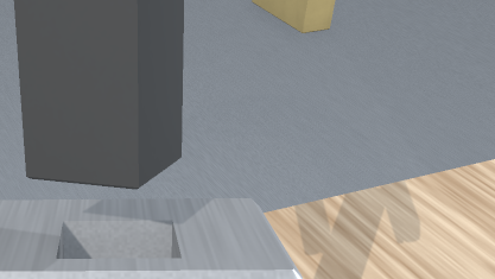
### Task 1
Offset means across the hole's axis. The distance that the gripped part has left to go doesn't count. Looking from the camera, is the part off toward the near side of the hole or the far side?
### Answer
Far side
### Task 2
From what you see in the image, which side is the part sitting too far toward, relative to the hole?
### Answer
The left
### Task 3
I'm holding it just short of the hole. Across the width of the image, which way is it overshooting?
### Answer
To the left.
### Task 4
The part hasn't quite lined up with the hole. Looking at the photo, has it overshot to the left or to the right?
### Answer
It has overshot to the left.
